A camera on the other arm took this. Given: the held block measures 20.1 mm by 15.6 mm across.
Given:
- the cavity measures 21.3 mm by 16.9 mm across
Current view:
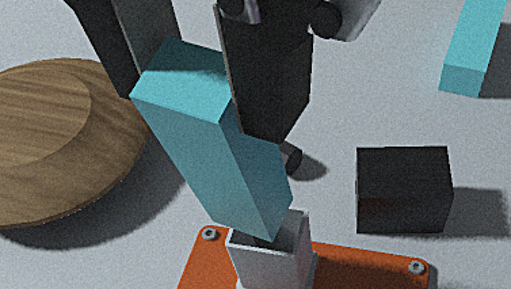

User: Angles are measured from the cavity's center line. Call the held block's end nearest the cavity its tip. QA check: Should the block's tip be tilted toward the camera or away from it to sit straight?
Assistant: The tip should be tilted 8.3° toward the camera.
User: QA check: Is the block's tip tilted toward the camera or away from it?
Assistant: The tip is tilted 8.3° away from the camera.
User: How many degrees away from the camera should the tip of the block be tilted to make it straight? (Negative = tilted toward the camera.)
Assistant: -8.3°
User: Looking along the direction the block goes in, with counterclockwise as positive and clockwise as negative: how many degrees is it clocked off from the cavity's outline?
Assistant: -11.2°
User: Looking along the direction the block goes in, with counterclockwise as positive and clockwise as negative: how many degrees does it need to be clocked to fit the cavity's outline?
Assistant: 11.2°
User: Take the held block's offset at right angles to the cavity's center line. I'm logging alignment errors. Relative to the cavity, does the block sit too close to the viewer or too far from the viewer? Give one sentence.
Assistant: It sits too close to the viewer.
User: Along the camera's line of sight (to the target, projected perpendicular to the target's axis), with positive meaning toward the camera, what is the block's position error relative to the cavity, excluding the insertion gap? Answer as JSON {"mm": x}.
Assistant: {"mm": 1.8}
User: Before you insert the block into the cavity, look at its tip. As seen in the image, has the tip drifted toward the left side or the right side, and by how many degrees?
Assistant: The right side, 4.9 degrees
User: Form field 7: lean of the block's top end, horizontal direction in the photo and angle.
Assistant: Left, 4.9°
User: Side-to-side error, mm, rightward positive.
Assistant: -2.9 mm
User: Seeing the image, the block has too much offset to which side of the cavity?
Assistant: The left
